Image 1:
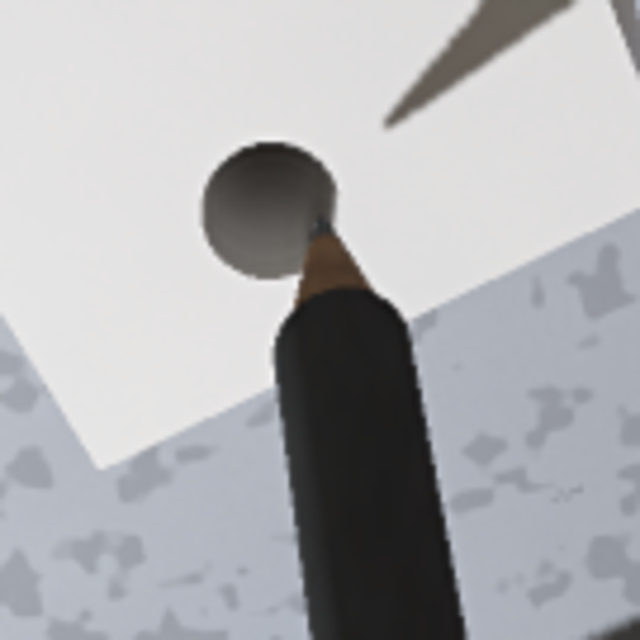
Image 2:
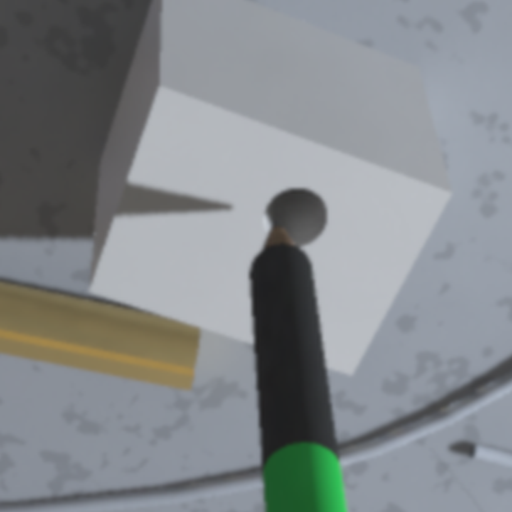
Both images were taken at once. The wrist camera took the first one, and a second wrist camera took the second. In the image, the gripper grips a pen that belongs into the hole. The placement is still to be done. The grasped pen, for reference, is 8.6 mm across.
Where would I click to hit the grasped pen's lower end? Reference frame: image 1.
[321, 221]

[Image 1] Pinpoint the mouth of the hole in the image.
[270, 212]

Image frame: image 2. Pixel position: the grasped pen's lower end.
[275, 223]

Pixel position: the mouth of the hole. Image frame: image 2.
[295, 218]

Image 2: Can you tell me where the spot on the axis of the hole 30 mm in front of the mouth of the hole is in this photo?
[308, 338]

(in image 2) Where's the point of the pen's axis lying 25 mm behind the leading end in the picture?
[284, 312]

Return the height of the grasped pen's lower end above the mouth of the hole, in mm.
4

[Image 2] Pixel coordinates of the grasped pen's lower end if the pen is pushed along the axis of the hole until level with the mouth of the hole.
[274, 208]

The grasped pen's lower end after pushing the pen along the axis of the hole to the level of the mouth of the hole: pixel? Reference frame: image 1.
[319, 191]

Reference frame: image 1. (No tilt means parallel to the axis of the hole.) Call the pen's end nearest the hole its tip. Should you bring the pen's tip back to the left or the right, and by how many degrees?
The right, 3°

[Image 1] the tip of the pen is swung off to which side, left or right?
left

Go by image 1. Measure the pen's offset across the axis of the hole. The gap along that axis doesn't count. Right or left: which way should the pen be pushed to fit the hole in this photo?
It should be pushed to the left.

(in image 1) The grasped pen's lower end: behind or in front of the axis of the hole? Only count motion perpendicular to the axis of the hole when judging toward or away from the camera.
in front

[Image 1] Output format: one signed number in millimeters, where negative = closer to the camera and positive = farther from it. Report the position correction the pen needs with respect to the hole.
1

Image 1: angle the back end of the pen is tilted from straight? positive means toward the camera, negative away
-3°

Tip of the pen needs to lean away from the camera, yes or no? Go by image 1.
Yes
